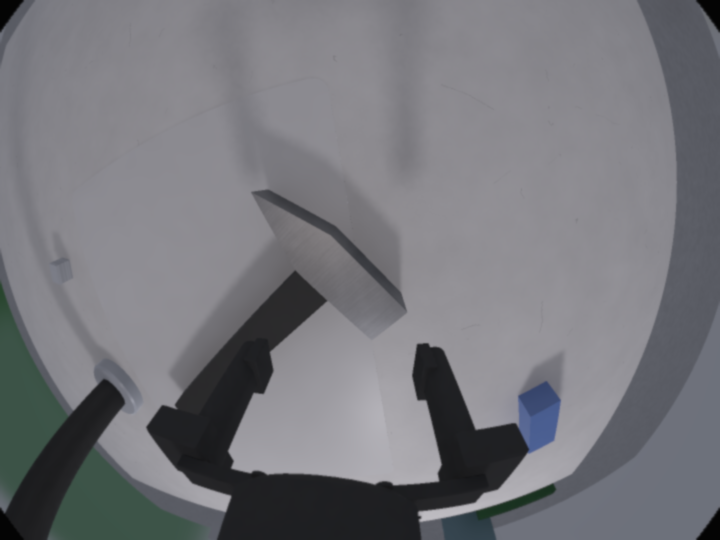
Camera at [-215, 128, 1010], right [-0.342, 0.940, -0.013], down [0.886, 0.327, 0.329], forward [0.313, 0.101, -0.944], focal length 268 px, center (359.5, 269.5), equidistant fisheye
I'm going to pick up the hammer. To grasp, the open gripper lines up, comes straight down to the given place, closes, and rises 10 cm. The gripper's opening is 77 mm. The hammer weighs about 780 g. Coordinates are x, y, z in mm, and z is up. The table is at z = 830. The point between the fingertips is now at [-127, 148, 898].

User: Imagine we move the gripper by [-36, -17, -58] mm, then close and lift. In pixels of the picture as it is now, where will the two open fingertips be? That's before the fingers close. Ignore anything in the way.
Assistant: [284, 255] and [398, 257]

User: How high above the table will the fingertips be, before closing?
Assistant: 9 mm

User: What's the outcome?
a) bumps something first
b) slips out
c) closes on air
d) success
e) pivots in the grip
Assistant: e
